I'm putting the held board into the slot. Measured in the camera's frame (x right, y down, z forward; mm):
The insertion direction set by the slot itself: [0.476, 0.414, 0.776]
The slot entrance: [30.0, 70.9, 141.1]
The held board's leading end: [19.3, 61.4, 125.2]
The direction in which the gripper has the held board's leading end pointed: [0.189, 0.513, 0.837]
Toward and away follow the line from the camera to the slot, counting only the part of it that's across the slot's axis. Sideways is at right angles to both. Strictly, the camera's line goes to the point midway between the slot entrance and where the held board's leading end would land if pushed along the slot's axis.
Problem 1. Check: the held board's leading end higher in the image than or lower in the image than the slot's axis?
higher
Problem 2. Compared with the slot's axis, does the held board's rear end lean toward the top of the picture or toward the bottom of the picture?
up
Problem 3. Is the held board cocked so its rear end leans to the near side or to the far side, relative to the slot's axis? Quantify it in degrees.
17° to the near side
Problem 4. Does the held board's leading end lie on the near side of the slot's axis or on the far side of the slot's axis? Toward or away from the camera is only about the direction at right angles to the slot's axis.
far side
